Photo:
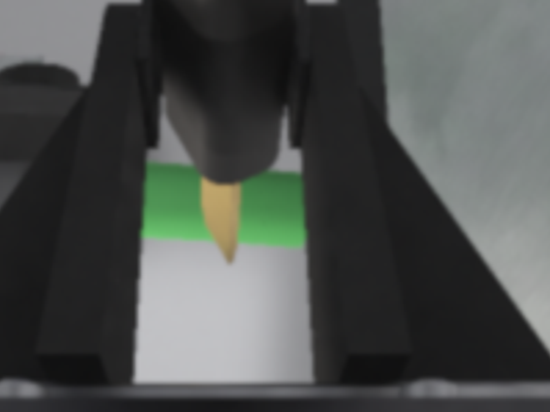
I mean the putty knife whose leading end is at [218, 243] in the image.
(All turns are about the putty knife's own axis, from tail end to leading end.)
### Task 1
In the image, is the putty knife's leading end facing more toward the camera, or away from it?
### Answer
Away
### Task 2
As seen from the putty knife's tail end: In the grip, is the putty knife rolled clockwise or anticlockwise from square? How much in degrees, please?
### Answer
28° anticlockwise
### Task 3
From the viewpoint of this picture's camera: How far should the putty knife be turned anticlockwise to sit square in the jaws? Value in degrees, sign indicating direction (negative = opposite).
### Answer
-28
